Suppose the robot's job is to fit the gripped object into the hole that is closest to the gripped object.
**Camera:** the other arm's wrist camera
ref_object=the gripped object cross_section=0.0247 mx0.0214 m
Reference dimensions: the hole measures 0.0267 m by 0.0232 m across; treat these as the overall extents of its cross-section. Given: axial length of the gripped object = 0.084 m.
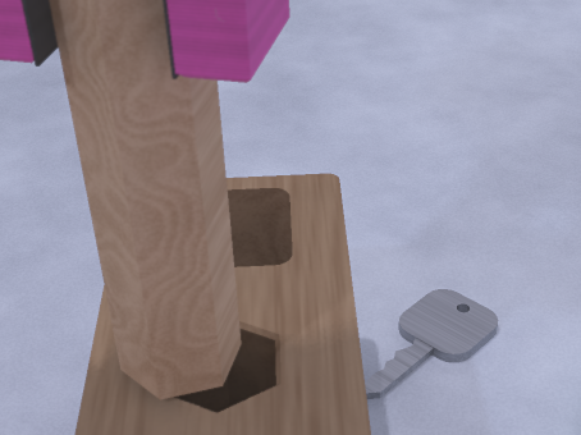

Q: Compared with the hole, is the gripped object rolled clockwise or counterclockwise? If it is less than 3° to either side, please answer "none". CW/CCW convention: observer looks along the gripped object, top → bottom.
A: clockwise
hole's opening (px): [218, 361]
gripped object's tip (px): [181, 356]
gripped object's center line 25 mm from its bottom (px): [168, 258]
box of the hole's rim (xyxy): [160, 320, 275, 406]
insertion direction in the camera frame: [0.03, 0.80, 0.60]
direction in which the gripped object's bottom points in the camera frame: [0.03, 0.80, 0.60]
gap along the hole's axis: 1.8 mm
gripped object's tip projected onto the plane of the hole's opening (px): [182, 363]
